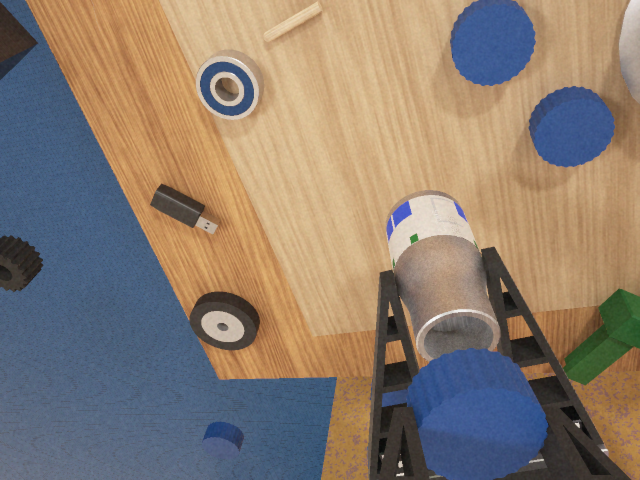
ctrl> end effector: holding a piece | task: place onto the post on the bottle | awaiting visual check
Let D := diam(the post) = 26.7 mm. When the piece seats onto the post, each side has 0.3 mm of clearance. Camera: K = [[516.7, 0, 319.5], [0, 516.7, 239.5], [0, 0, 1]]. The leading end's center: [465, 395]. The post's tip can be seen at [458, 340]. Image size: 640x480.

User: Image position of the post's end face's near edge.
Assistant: [450, 313]
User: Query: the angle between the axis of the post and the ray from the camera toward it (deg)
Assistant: 49.4°
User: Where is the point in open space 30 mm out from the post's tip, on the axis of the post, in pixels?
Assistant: [482, 424]
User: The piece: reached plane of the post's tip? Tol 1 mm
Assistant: No
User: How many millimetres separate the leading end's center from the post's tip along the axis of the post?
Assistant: 23.3 mm
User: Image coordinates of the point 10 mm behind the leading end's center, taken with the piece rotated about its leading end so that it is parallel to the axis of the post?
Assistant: [474, 427]
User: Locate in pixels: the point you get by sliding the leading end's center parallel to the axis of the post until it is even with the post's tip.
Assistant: [448, 333]
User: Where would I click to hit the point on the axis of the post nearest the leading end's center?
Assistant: [476, 403]
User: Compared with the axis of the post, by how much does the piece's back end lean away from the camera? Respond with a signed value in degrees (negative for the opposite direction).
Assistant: -9.2
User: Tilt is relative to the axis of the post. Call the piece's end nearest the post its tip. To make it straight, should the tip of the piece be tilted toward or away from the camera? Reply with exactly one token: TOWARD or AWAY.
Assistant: TOWARD
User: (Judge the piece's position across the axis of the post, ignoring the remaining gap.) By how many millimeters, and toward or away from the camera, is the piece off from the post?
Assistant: 4.4 mm toward the camera.
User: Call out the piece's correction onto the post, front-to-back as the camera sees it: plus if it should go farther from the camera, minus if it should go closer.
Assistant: +4.4 mm
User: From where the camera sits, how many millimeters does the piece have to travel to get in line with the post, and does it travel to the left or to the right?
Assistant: 2.2 mm, to the right
